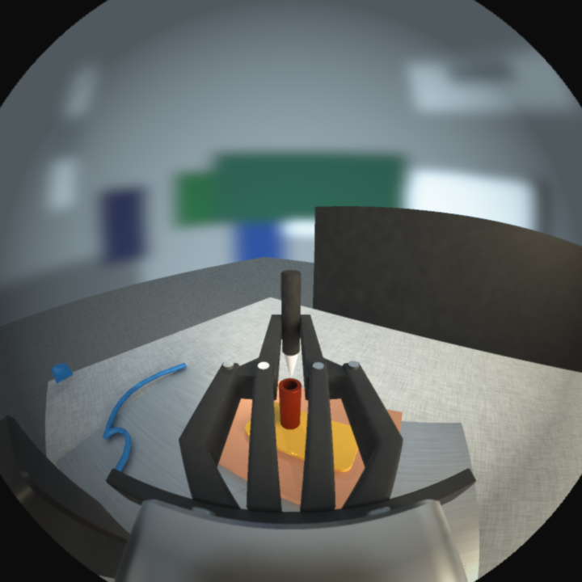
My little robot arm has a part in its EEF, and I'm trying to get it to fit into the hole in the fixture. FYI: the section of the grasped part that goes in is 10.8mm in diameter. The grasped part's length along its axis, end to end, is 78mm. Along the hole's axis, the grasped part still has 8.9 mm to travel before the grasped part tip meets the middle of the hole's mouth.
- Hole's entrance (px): (290,385)
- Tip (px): (291,374)
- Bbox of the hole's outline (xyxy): [282, 380, 297, 389]
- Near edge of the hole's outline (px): (290,389)
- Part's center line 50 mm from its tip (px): (290,314)
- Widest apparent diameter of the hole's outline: 15 px
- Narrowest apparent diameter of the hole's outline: 10 px
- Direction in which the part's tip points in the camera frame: [0.00, 0.95, 0.30]
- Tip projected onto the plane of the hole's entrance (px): (291,383)
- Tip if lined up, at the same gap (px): (290,376)
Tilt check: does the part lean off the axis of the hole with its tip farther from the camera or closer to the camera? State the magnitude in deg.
0°
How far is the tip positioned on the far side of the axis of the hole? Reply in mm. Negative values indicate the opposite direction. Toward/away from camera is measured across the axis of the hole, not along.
2.3
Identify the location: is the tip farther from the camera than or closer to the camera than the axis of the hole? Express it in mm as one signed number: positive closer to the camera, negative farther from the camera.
-2.3
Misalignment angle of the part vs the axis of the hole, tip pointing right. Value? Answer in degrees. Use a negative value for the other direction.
0
